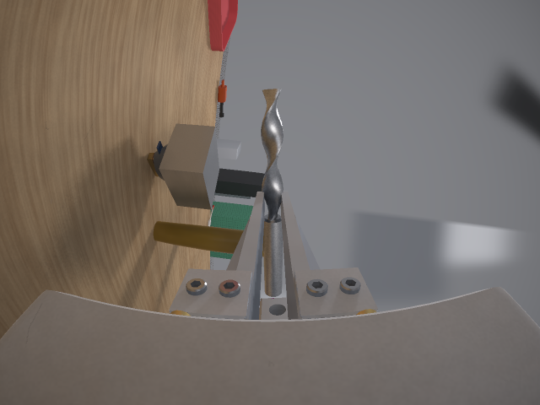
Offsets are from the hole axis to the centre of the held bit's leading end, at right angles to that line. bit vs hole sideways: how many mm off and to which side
2.6 mm, left
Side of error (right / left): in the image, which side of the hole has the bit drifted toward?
Left
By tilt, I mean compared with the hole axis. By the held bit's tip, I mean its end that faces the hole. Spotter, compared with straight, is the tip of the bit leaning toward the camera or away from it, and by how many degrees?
Away from the camera, 2°
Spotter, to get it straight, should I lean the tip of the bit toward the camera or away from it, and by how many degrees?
Toward the camera, 2°
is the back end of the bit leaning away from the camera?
no
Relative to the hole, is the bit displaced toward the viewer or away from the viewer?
Toward the viewer
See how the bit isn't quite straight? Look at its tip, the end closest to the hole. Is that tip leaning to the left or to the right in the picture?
Left
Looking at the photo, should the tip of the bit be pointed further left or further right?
It should be pointed further right.
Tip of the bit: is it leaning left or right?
Left.
